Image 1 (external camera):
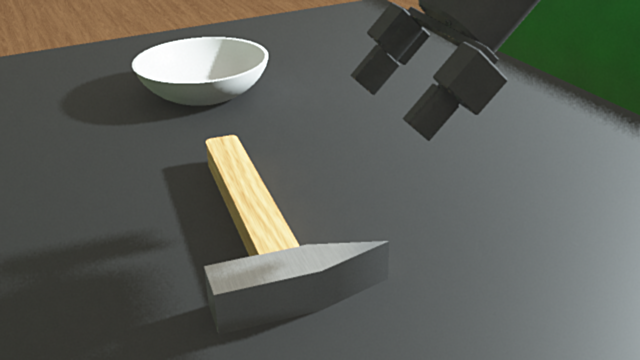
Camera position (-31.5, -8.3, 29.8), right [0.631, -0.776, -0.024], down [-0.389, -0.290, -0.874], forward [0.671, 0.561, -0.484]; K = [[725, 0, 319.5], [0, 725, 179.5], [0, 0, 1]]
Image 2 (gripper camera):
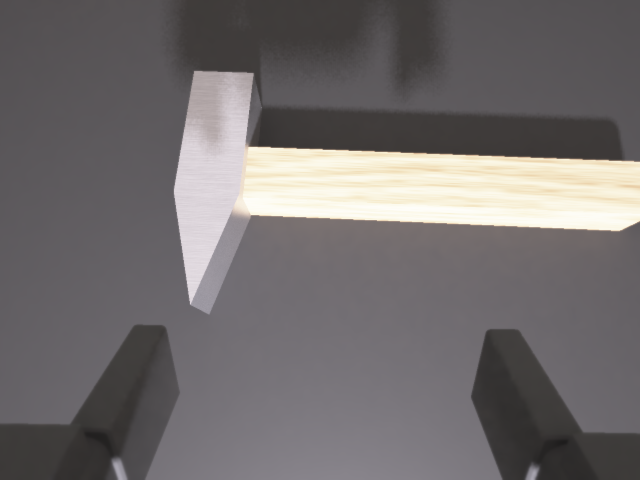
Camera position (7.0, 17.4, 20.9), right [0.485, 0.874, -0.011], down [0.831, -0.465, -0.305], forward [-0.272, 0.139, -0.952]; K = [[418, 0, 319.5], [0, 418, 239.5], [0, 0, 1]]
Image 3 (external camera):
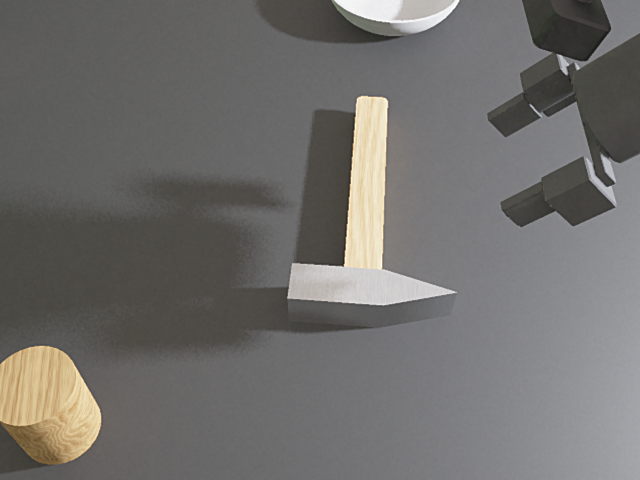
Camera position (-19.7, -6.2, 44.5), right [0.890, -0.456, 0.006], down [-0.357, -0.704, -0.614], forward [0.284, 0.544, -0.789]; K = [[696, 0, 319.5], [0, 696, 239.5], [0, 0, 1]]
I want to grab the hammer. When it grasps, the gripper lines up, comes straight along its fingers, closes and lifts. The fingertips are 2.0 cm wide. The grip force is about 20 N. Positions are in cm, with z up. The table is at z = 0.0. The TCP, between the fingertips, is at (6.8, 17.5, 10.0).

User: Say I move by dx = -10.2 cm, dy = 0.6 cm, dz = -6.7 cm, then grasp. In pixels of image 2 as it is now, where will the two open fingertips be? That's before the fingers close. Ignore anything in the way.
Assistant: (151, 163) and (311, 164)

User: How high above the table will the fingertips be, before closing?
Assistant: 3.2 cm

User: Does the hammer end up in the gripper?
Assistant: Yes

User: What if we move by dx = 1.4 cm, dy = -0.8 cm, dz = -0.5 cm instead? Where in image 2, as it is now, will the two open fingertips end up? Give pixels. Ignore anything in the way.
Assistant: (173, 429) and (477, 434)

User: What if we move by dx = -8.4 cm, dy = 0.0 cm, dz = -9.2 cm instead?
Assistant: (172, 218) and (319, 219)
